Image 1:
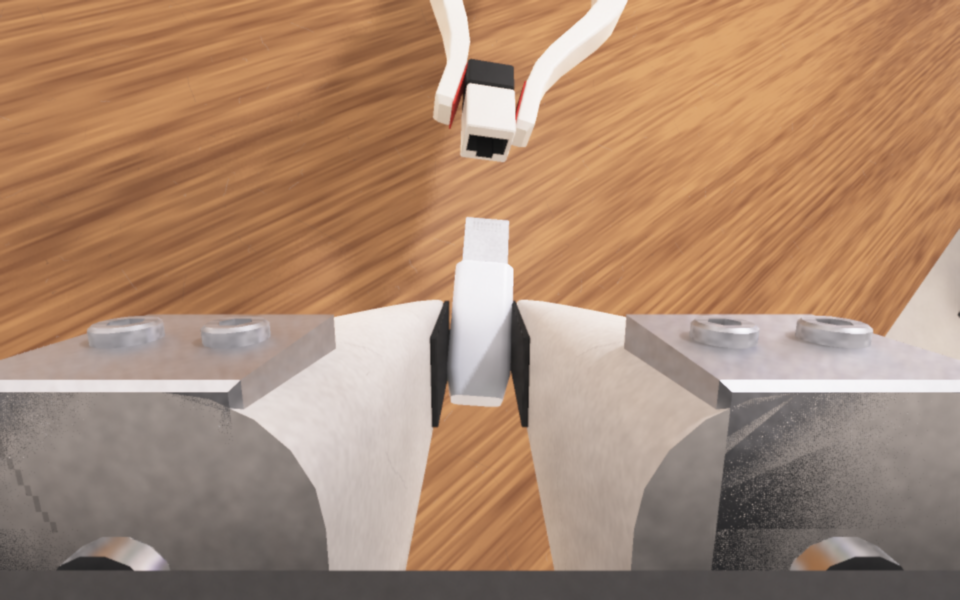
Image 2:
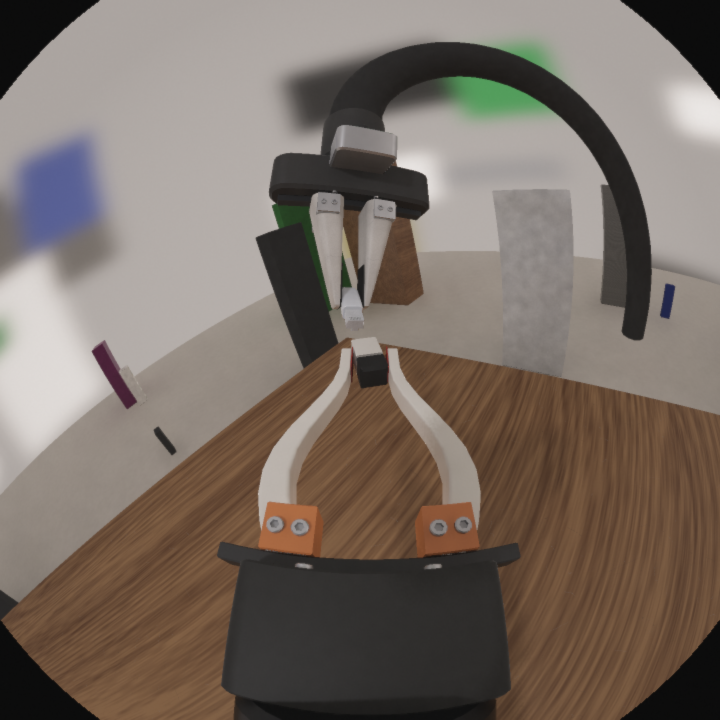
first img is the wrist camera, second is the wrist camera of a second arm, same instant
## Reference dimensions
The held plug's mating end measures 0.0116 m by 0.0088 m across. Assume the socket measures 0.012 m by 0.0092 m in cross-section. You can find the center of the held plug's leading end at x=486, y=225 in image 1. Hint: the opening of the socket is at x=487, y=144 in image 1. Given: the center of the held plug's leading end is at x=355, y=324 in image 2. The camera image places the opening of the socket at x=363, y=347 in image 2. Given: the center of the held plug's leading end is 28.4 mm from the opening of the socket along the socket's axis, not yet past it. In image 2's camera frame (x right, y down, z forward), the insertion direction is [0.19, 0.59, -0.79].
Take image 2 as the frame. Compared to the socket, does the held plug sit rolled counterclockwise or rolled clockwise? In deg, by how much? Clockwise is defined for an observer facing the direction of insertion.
6° counterclockwise

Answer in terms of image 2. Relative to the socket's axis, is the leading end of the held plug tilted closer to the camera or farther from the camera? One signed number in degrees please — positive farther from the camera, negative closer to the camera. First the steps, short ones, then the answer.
Leading end at x=355, y=324
30 mm back along its center line: x=350, y=303
If it were straight, that would be at x=348, y=305
The difference has a component of 1.5 px closer to the camera
At about 1.17 px/mm, that's 1.5 / 1.17 = 1.3 mm
Its tail end leans asin(1.3 / 30) = 2° that way, so its leading end points farther from the camera
Answer: 2

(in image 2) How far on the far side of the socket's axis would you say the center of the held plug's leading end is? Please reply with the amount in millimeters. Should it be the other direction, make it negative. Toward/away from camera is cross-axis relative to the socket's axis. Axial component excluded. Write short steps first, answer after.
Image 2: leading end at x=355, y=324, socket at x=363, y=347
Image 1: leading end at x=486, y=225, socket at x=487, y=144
Let g be the gap along the axis, d the offset away from image 2's camera, and s the offset to the right in image 2
s ≈ 0.0 mm
In image 2 it looks 16.8 mm out along the axis: 0.59 g - 0.81 d = 16.8
In image 1 it looks 21.2 mm out along the axis: 0.75 g + 0.6 d - 0.29 s = 21.2
Solving: g = 28.3 mm, d = -0.1 mm
Answer: -0.1

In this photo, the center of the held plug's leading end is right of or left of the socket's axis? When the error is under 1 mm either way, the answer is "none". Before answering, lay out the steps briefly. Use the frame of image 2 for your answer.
Leading end at x=355, y=324, socket at x=363, y=347
Gap along the axis ≈ 28.4 mm
Pushed straight in, it lands at x=363, y=347
Its miss has a component of 0.1 px left
Scale that way ≈ 1.7 px/mm
Offset = 0.1 / 1.7 = 0.1 mm
Answer: none

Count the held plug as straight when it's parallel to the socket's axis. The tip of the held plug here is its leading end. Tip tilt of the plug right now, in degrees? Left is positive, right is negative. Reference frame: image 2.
+4°

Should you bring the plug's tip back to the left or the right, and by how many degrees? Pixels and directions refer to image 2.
The right, 4°

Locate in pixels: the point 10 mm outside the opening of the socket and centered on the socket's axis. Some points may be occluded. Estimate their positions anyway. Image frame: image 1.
x=486, y=171

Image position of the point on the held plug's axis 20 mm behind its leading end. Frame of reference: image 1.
x=482, y=289

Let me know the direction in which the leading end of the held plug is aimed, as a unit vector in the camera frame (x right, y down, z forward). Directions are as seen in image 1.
[0.06, -0.90, 0.44]

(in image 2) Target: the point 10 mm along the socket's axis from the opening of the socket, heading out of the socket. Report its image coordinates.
x=360, y=338

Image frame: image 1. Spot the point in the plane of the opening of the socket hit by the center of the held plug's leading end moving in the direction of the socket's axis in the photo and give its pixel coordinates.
x=487, y=144
